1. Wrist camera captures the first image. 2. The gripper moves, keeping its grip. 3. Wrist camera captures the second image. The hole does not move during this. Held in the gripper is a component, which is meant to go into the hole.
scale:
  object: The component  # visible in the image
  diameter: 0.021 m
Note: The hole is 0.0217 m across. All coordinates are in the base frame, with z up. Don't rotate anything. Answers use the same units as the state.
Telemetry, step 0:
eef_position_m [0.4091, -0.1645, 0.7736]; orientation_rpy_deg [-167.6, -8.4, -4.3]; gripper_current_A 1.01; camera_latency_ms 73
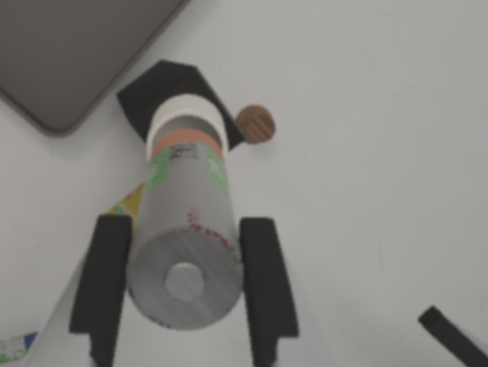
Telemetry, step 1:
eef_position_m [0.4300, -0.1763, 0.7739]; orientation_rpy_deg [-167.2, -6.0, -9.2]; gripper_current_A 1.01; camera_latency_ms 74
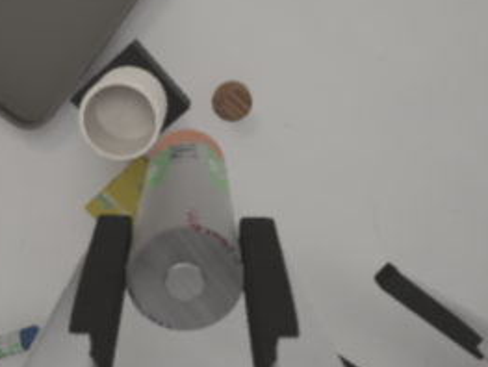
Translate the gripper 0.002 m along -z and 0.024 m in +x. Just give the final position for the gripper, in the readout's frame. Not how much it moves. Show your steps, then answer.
Now at [0.4300, -0.1763, 0.7739]
Move by [0.0240, 0.0000, -0.0020]
x: 0.4300 + 0.0240 = 0.4540
y: -0.1763 + 0.0000 = -0.1763
z: 0.7739 - 0.0020 = 0.7719
Answer: [0.4540, -0.1763, 0.7719]
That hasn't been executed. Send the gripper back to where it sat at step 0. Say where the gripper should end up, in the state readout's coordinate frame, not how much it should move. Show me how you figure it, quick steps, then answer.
Now at [0.4300, -0.1763, 0.7739]
Move by [-0.0209, 0.0118, -0.0003]
x: 0.4300 - 0.0209 = 0.4091
y: -0.1763 + 0.0118 = -0.1645
z: 0.7739 - 0.0003 = 0.7736
Answer: [0.4091, -0.1645, 0.7736]
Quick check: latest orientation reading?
[-167.2, -6.0, -9.2]
